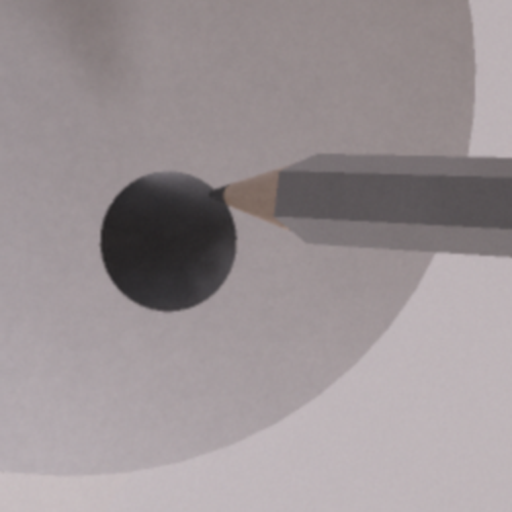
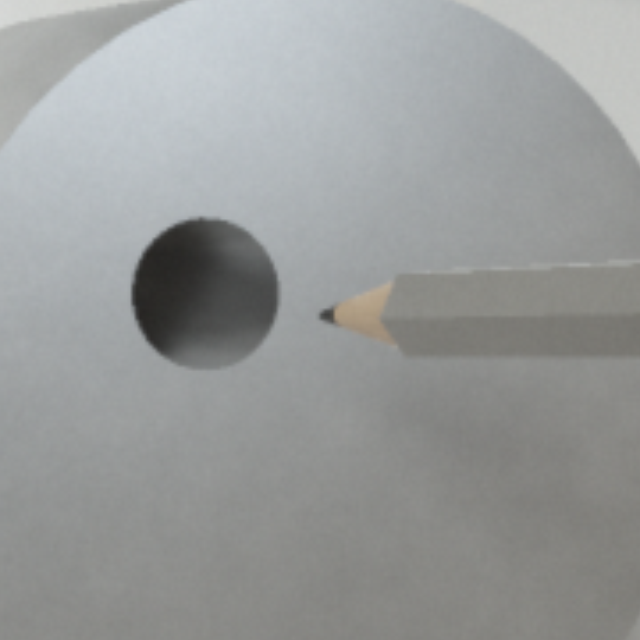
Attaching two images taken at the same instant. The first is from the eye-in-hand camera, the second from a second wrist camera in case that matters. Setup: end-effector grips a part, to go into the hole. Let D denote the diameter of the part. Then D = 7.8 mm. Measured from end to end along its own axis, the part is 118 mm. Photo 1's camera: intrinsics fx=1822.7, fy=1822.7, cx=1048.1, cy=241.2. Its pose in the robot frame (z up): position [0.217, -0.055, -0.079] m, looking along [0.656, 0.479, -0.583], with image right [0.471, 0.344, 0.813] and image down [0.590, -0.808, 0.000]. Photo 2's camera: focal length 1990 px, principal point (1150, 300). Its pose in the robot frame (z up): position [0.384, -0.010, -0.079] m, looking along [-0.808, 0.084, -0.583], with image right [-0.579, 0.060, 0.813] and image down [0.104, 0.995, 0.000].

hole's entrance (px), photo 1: (170, 241)
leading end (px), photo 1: (212, 194)
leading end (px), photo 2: (323, 315)

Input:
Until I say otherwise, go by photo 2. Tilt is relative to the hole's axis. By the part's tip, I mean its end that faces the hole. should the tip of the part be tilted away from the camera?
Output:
no

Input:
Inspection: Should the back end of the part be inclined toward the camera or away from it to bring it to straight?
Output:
The back end should be inclined 2.3° away from the camera.

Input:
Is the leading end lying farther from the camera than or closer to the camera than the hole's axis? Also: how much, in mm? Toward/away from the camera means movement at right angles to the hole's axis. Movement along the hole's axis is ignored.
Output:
4.3 mm farther
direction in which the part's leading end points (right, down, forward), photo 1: [-0.82, -0.04, 0.57]
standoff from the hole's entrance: 10.7 mm
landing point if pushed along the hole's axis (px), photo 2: (254, 315)
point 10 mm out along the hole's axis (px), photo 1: (228, 241)
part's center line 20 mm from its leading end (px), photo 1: (345, 200)
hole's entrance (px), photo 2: (207, 294)
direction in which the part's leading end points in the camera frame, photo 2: [-0.79, 0.02, 0.61]
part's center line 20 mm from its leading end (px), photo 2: (456, 312)

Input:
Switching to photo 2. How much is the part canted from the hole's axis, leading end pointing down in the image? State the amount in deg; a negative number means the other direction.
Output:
0.9
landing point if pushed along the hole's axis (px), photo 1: (150, 195)
